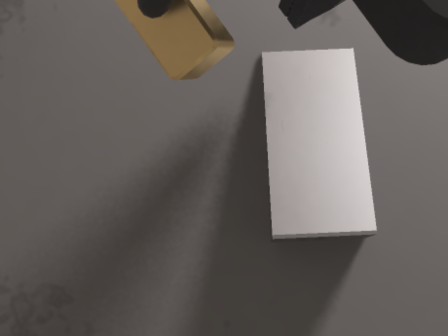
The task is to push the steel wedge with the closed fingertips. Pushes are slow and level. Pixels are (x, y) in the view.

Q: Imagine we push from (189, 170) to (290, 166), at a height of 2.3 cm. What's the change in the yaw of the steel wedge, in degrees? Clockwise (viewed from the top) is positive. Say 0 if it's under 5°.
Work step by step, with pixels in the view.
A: In the view, it goes mostly right.
The center of mass is at (316, 168).
The push's line passes through the center of mass.
Pushing right, through the center of mass, slides it with almost no turn.
Answer: 0
